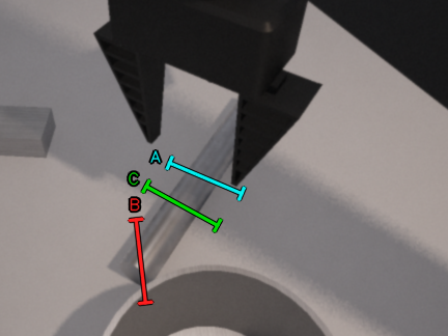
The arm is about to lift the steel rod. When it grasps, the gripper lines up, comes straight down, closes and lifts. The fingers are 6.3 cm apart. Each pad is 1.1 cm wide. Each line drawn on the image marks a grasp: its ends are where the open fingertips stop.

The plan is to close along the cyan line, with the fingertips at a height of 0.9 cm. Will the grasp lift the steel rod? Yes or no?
Yes
